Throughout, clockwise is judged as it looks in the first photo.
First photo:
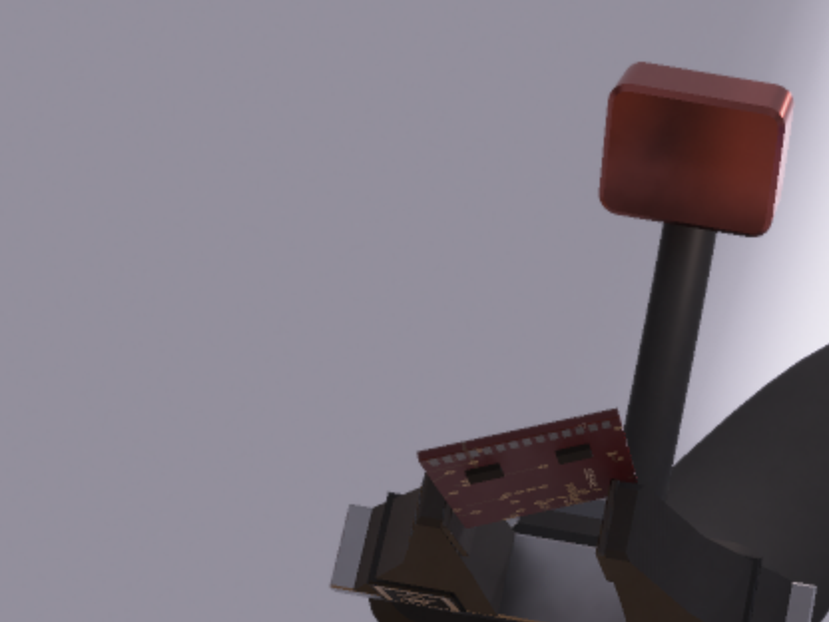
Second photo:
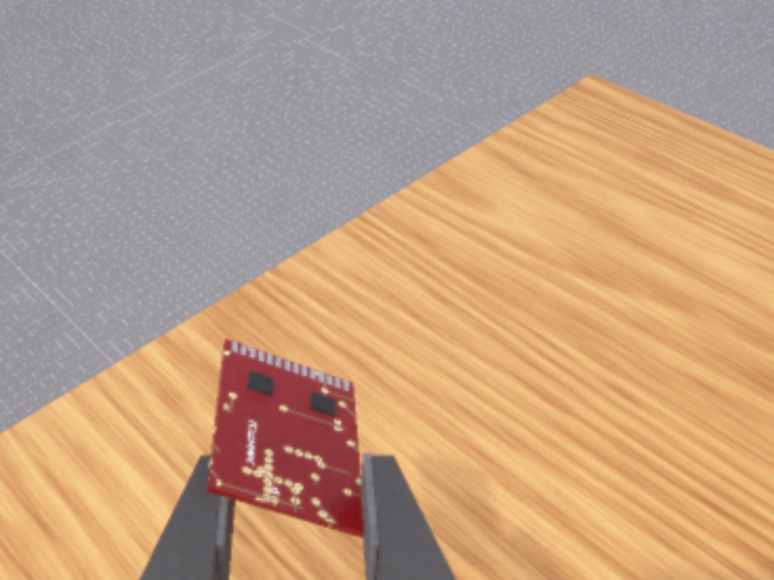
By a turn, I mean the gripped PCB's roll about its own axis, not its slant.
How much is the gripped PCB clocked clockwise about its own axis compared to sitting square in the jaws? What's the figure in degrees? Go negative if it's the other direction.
-23
